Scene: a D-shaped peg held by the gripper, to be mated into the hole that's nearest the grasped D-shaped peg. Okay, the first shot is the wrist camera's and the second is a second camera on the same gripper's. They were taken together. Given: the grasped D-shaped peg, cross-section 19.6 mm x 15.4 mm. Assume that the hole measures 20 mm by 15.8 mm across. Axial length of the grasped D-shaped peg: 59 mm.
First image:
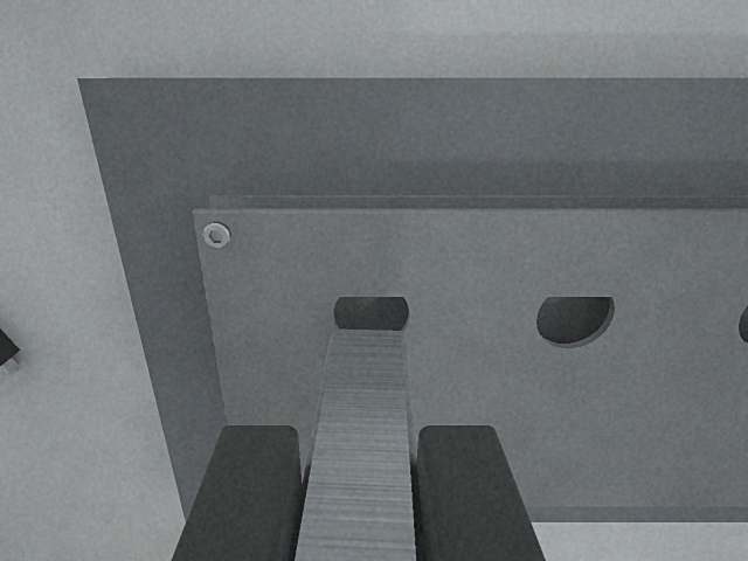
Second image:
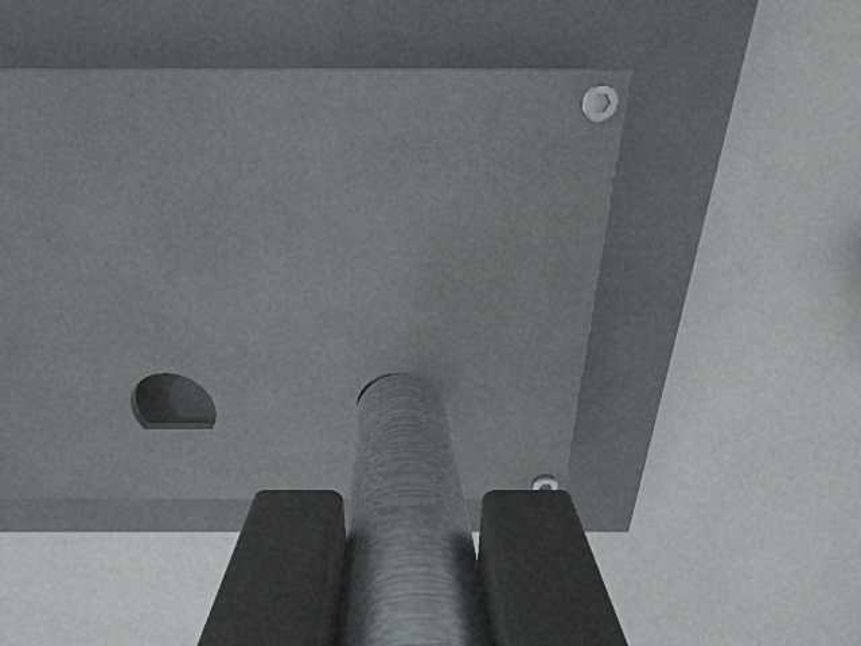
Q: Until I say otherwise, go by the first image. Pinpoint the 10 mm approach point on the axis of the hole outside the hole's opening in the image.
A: [372, 336]
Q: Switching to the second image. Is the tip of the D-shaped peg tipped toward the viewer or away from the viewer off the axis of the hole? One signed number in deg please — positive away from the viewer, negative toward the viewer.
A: 2
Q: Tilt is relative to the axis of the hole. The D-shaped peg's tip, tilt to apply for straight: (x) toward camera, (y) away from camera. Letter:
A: x
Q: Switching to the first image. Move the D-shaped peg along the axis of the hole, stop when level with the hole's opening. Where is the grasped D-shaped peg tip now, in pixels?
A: [367, 331]
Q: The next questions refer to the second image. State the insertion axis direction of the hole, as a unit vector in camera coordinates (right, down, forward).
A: [0.00, -0.43, 0.90]
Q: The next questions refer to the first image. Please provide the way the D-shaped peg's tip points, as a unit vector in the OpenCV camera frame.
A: [0.05, -0.46, 0.89]
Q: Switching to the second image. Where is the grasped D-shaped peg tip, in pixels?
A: [401, 413]
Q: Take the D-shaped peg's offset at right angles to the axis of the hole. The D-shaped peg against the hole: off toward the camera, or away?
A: toward the camera
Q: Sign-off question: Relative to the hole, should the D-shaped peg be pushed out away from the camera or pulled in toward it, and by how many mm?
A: Out away from the camera, 4.6 mm
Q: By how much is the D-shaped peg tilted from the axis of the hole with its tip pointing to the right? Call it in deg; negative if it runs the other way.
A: -3
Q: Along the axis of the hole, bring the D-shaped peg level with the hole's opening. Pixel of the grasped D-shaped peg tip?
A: [402, 393]
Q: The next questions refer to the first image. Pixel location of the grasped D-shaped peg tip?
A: [367, 348]
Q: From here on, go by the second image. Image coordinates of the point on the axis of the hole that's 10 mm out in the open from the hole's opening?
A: [397, 435]
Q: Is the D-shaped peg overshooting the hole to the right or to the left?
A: right
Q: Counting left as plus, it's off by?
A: -0.8 mm
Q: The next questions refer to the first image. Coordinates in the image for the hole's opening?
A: [371, 316]
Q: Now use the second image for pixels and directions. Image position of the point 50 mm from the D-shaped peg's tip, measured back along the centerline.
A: [413, 624]
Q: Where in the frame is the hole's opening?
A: [398, 409]
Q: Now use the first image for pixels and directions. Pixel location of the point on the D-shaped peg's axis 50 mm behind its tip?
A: [357, 543]
